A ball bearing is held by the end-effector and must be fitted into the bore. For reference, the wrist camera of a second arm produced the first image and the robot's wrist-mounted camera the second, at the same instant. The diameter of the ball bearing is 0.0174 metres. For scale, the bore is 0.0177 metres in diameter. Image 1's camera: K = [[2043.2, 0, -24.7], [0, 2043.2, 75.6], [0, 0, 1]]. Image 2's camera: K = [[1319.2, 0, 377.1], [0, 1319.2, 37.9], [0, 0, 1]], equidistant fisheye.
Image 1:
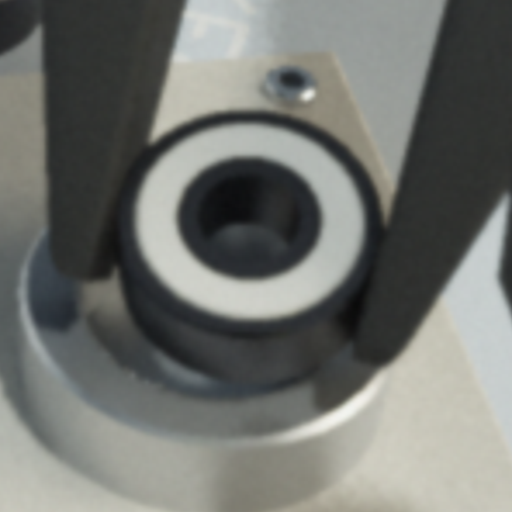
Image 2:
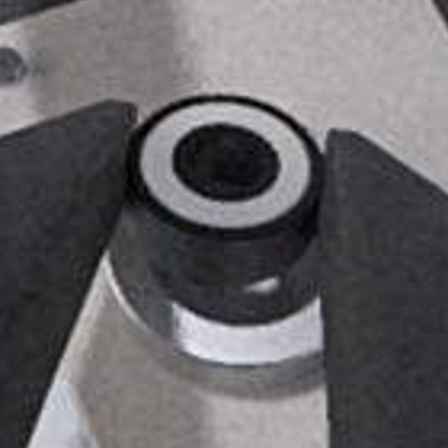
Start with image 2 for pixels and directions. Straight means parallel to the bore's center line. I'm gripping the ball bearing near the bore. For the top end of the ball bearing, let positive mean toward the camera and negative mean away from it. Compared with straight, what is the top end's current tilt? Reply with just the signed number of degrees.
-16.6

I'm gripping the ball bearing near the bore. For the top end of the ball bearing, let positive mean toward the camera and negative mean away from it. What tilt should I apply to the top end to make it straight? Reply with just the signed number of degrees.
16.6

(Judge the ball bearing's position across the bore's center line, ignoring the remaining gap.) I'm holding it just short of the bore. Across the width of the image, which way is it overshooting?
To the left.

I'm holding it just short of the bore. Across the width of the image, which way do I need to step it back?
To the right.

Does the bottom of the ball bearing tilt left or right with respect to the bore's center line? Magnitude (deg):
Left, 0.7°
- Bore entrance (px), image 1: (210, 295)
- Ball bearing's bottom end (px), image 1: (246, 266)
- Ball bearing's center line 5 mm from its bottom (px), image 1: (248, 229)
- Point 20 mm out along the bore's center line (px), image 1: (241, 72)
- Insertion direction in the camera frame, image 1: [-0.03, 0.77, 0.64]
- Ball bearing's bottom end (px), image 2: (220, 211)
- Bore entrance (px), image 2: (243, 232)
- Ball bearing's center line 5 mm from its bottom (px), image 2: (224, 173)
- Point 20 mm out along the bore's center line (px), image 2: (254, 131)
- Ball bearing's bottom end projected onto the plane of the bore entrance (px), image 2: (219, 227)
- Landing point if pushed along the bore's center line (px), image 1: (240, 305)
